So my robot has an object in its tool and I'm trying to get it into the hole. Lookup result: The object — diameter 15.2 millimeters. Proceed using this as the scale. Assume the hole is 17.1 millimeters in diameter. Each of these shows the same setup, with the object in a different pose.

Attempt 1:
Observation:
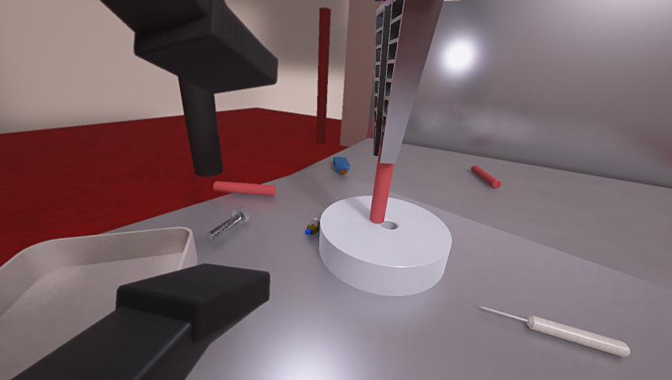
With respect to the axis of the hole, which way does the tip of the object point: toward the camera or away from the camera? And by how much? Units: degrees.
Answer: away, 3°
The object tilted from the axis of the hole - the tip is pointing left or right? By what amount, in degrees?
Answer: left, 1°

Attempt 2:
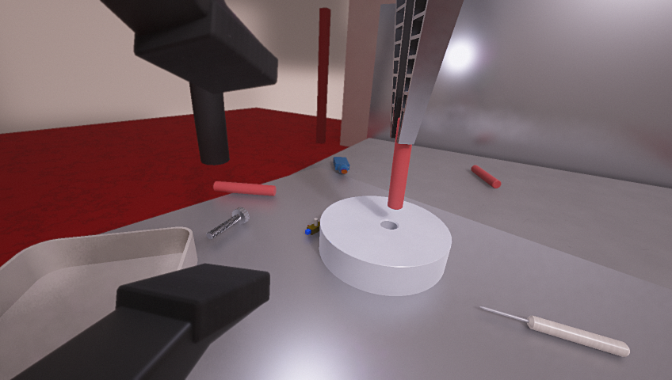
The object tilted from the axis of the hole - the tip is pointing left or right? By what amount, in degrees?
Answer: right, 1°

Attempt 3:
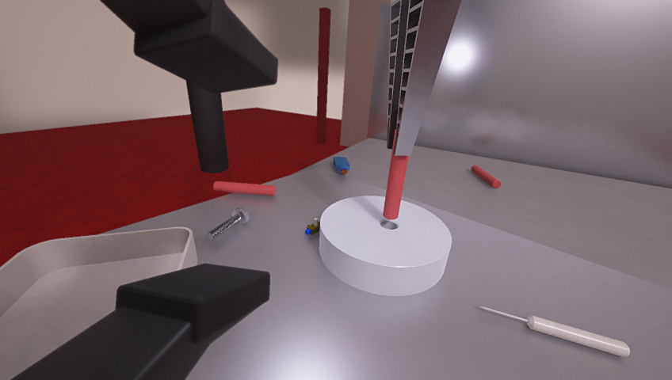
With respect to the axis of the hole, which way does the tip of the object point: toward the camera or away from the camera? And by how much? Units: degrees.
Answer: 0°
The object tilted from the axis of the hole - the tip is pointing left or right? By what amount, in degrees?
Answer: 0°

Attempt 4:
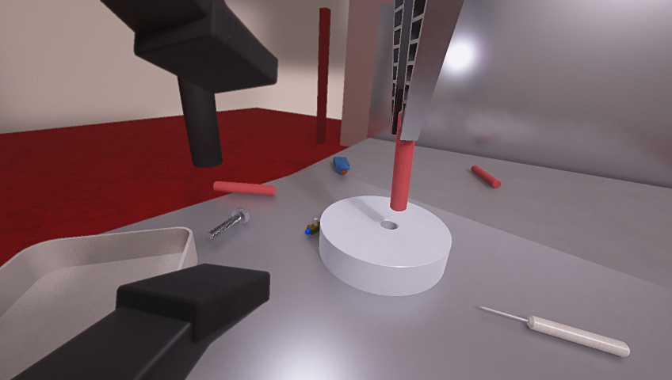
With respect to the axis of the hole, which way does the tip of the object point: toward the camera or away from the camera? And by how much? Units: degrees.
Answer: away, 2°
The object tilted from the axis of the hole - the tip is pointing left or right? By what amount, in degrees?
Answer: right, 3°

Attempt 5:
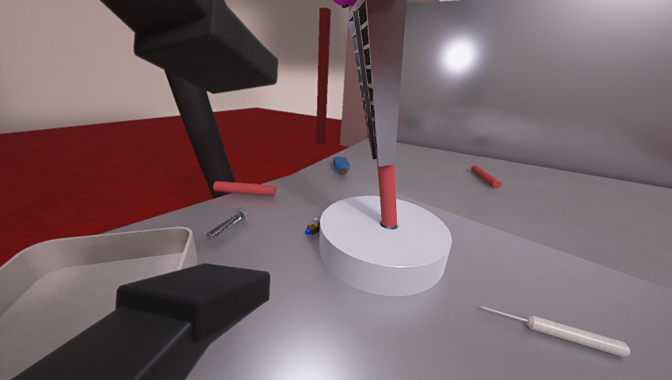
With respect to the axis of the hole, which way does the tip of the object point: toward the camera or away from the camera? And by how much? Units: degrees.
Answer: away, 4°
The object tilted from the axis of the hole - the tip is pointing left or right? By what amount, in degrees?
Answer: right, 11°

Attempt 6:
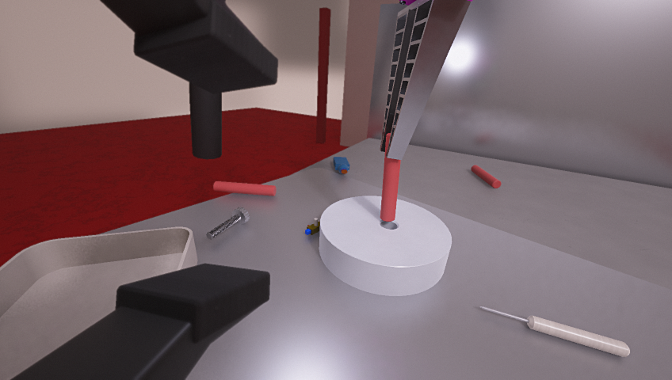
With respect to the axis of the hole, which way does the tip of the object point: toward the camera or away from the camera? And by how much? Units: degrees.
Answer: toward, 3°
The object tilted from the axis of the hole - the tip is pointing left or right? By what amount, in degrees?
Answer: right, 3°

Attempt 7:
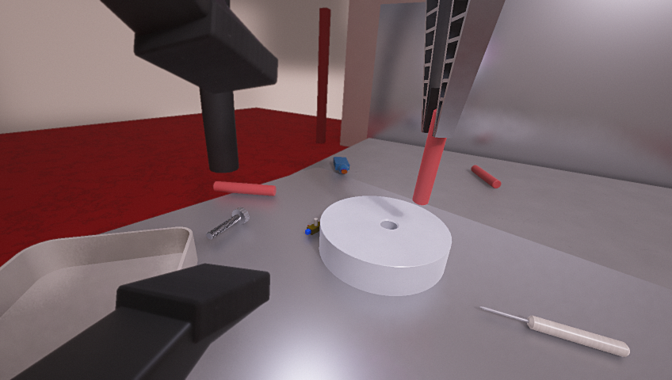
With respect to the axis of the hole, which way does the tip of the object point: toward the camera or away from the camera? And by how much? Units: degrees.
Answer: away, 6°
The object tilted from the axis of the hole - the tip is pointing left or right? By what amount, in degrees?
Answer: left, 2°

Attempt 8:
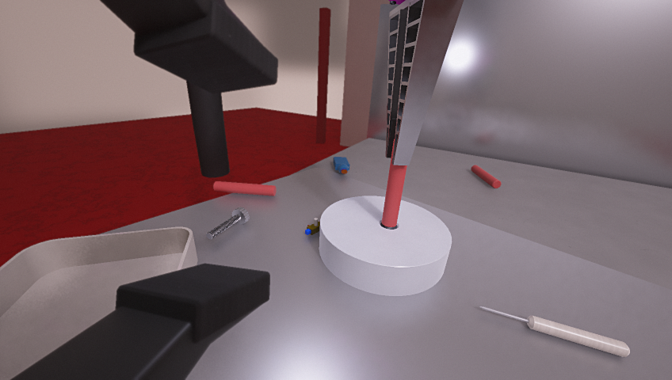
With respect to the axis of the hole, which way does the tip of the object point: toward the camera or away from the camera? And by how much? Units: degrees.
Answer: 0°
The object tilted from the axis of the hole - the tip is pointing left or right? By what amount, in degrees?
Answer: 0°
